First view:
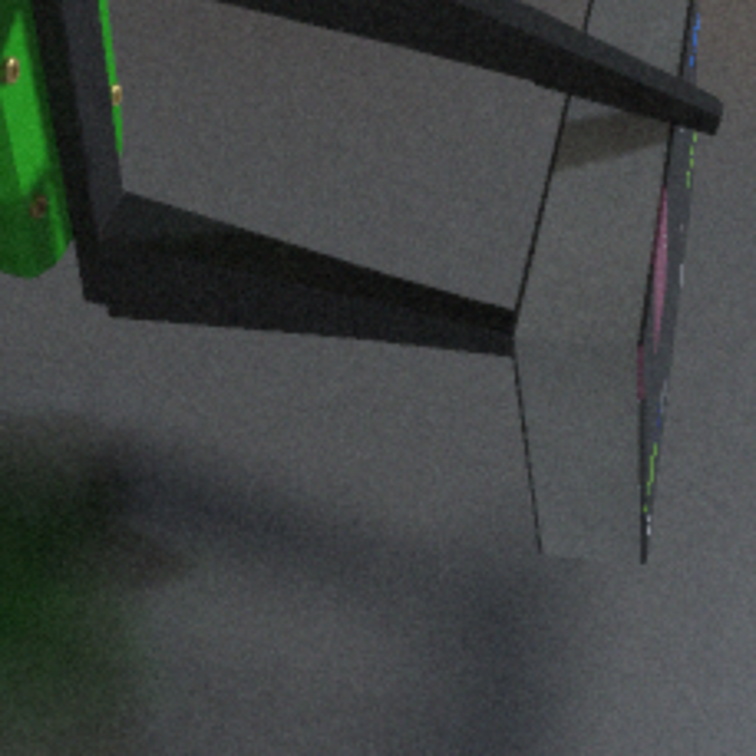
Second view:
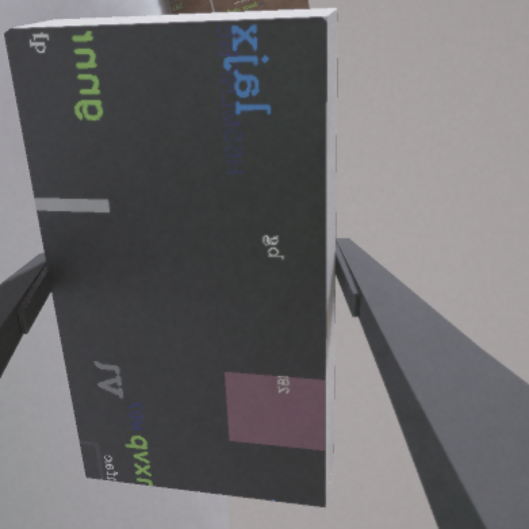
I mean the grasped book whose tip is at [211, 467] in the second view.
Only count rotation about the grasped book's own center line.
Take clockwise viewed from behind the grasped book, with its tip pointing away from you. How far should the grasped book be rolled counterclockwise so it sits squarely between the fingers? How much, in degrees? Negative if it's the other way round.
+14
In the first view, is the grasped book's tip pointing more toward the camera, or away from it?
toward
